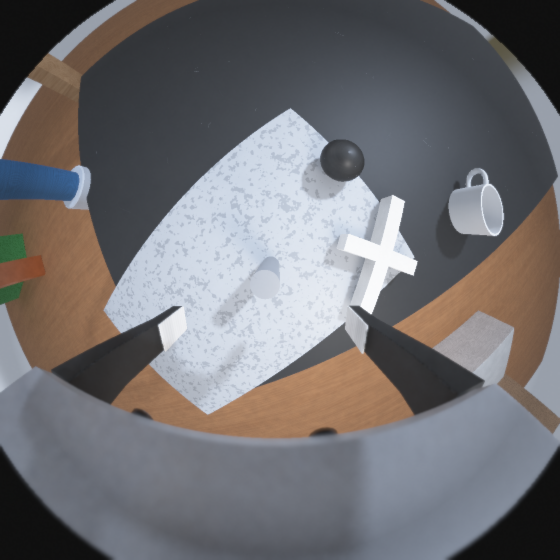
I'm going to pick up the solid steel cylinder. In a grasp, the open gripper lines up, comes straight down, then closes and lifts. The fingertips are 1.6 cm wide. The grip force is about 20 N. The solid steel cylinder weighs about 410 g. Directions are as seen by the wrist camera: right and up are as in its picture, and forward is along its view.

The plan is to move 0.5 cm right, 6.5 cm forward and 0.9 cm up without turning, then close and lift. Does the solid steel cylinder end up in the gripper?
No.
